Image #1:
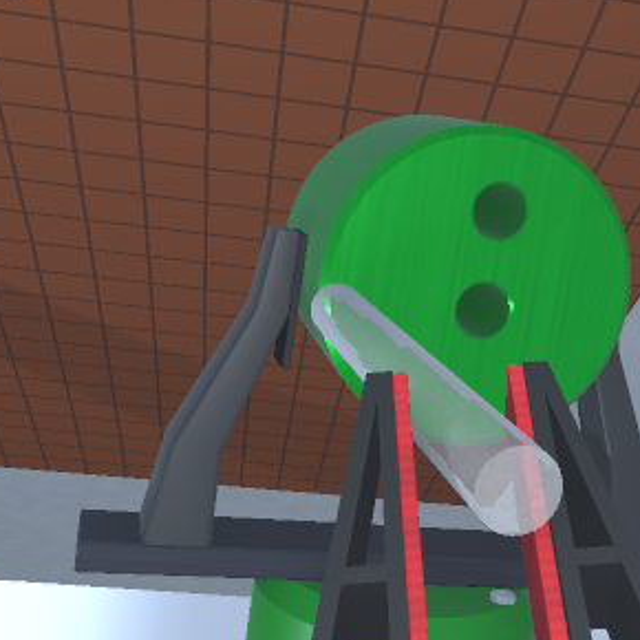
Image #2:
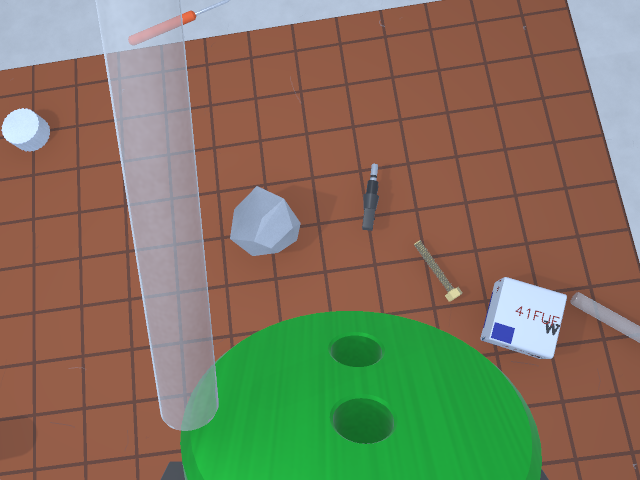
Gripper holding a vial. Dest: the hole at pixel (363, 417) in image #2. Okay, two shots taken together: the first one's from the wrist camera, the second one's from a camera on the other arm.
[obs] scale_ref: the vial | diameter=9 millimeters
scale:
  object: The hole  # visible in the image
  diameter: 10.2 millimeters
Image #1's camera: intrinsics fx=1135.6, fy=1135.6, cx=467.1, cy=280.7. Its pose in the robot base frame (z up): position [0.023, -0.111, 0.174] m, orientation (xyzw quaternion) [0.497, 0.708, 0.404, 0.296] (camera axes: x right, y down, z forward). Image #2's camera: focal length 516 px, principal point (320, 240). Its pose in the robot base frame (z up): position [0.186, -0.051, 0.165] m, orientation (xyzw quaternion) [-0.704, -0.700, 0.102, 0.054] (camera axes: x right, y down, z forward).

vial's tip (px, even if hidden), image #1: (335, 308)
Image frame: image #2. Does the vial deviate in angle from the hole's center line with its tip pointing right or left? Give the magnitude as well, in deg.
1 degree left
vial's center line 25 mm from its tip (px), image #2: (173, 274)
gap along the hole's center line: 3.2 mm
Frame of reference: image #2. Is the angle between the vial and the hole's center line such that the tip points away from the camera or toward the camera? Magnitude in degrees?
1 degree toward
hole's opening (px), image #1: (484, 310)
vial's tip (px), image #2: (190, 411)
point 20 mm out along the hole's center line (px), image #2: (368, 316)
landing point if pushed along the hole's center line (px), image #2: (192, 426)
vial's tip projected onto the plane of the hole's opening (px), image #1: (332, 304)
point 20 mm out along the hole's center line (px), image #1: (520, 335)
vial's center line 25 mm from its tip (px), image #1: (366, 339)
